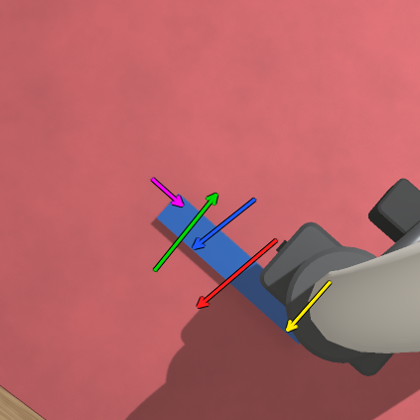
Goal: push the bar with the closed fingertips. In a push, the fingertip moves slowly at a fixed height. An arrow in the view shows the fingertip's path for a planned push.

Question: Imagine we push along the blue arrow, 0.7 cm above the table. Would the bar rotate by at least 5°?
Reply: Yes

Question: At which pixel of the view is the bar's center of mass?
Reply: (239, 268)

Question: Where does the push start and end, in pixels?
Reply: From (254, 199) to (194, 247)
